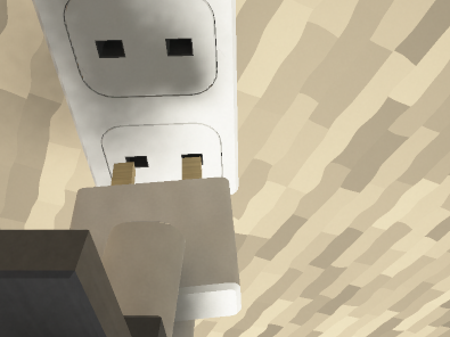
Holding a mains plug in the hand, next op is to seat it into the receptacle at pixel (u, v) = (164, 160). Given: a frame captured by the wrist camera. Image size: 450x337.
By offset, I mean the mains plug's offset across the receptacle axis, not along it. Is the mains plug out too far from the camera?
No
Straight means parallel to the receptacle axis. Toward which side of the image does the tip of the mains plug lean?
Left
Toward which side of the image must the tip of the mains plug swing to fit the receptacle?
Right
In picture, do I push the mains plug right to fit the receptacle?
Yes
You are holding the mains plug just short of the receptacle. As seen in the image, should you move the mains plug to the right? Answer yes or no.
Yes
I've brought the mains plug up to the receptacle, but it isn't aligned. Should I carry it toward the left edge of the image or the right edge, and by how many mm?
The right edge, 2.1 mm
